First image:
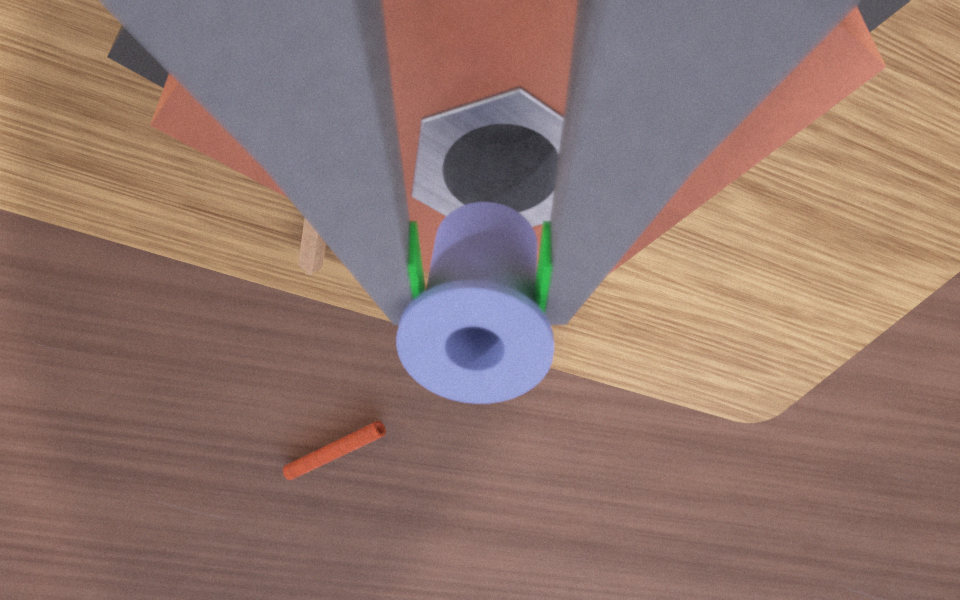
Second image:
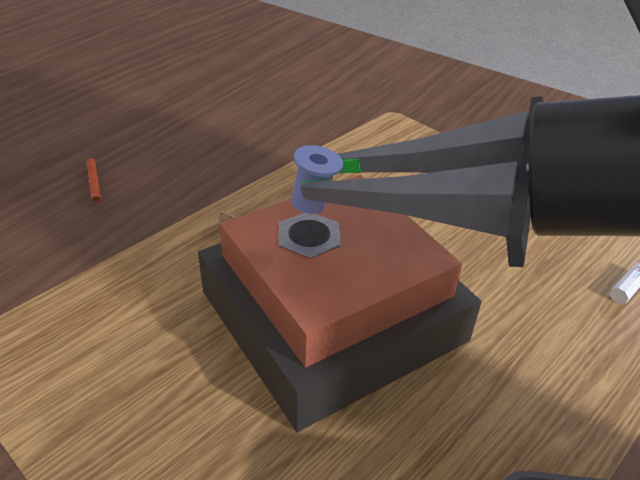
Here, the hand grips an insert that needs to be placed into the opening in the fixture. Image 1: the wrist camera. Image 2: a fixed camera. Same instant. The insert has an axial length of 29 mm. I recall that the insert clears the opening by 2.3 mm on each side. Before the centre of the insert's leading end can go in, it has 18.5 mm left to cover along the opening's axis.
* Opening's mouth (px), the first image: (502, 171)
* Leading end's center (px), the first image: (486, 244)
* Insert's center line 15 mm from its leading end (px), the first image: (480, 294)
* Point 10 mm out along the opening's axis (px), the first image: (502, 205)
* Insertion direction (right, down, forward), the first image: [0.00, -0.75, 0.66]
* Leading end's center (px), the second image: (308, 203)
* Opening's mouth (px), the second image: (309, 233)
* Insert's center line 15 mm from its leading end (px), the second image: (313, 181)
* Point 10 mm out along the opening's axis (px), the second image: (309, 219)
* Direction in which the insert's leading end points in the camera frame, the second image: [-0.20, 0.75, 0.63]
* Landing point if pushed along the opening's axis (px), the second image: (307, 228)
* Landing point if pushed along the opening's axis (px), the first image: (485, 179)

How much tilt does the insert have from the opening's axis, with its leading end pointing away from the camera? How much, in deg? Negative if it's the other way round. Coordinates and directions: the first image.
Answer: +9

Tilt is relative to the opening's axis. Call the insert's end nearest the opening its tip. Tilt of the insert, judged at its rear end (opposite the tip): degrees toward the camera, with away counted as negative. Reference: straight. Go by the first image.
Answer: 9°

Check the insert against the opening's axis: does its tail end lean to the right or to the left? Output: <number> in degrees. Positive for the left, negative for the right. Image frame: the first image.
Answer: +4

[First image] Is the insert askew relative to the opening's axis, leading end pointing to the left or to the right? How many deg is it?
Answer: 4° right

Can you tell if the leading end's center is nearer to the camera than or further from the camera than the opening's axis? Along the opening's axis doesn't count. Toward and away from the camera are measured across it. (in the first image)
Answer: Further

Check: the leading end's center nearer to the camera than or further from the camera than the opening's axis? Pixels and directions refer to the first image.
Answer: Further
